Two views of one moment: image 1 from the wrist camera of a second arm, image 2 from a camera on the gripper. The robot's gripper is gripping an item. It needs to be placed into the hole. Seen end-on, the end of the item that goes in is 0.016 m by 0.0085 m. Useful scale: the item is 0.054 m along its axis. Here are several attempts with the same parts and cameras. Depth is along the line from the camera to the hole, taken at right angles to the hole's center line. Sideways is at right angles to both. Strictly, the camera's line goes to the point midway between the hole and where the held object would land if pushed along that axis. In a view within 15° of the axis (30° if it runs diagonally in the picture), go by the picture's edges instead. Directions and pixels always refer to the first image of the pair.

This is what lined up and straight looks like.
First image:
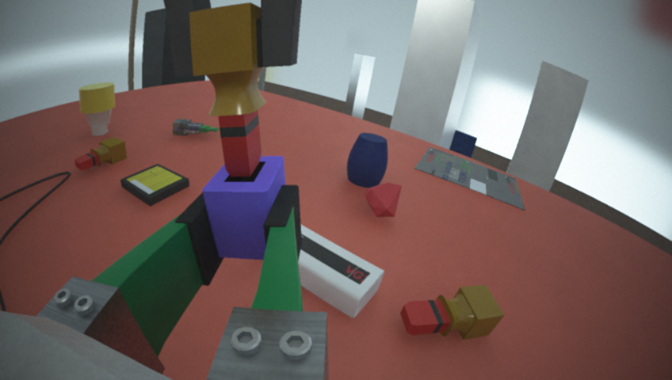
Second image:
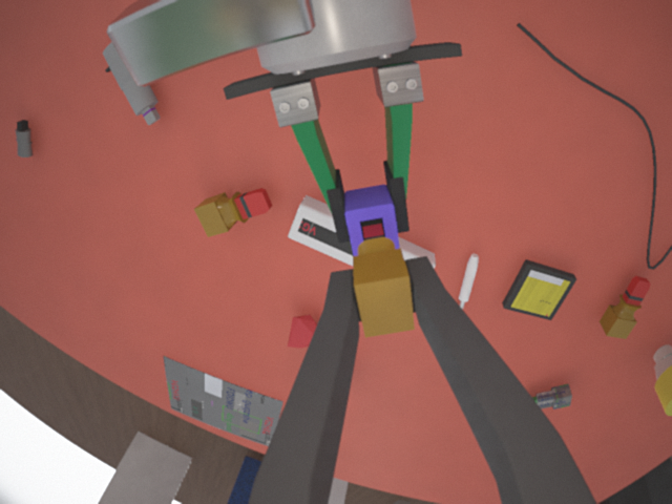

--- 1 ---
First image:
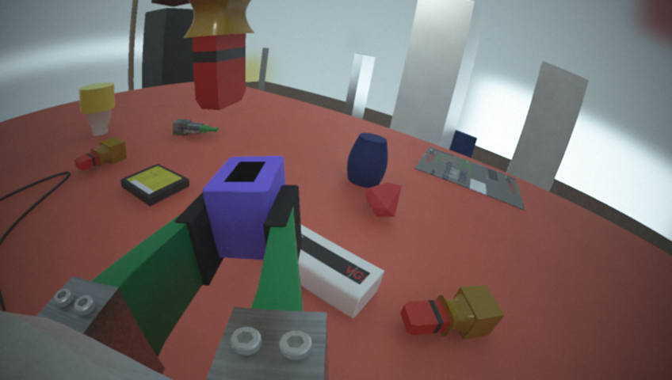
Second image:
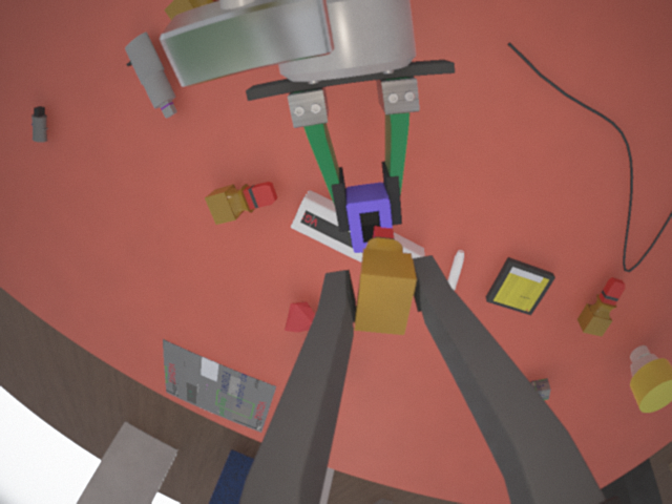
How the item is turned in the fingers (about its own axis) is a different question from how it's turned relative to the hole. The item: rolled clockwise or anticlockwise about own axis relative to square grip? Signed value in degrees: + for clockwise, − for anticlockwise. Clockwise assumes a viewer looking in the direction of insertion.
16
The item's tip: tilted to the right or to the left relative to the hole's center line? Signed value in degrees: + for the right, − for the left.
-3
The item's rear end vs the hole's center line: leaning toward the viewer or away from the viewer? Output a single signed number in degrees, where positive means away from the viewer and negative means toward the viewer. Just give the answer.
-4
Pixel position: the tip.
(222, 104)
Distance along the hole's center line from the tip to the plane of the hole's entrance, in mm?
25.1 mm

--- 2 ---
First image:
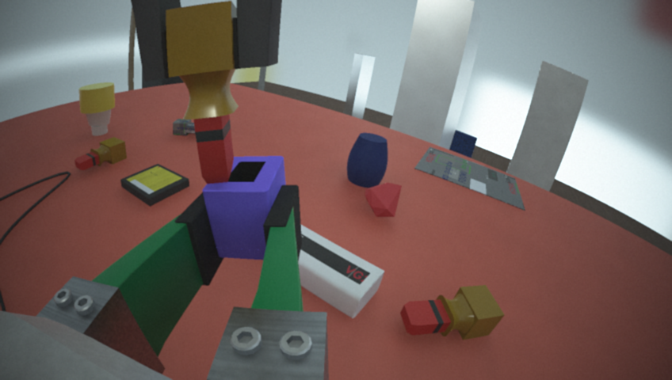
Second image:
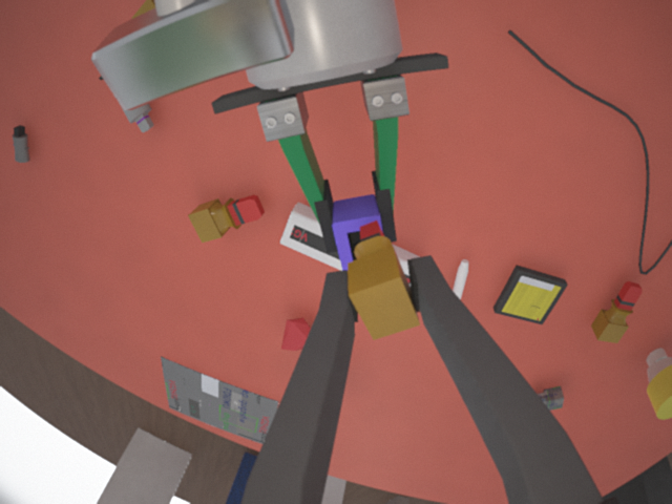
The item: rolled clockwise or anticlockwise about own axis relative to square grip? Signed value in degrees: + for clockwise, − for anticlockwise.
-13
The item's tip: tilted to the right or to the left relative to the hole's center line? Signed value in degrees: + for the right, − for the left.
-1
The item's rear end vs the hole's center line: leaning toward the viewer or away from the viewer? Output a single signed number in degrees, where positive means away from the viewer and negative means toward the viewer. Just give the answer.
2
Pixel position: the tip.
(220, 175)
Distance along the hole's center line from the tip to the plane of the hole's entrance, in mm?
1.3 mm

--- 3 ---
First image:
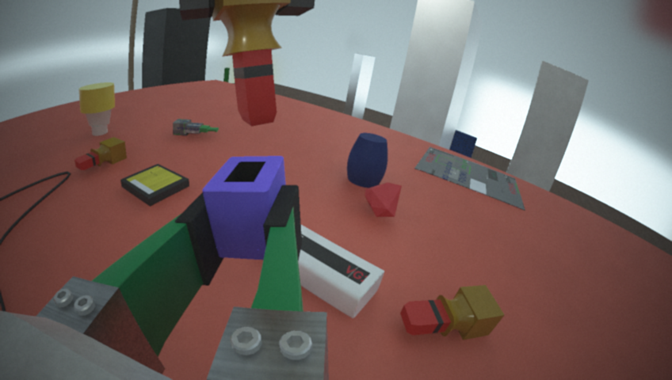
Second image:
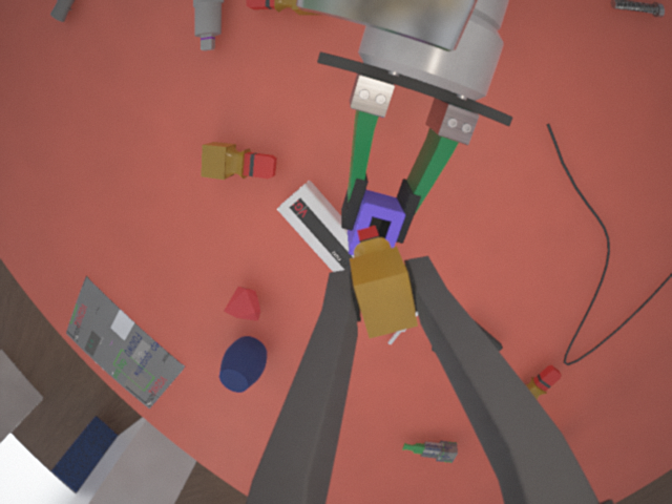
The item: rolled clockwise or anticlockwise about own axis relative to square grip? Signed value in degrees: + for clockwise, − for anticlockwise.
-4
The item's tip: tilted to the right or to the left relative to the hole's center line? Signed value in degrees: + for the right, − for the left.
2
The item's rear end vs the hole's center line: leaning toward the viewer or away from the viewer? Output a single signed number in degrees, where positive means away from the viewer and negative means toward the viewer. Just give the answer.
2
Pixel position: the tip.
(257, 121)
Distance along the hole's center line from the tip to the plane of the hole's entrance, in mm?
18.8 mm
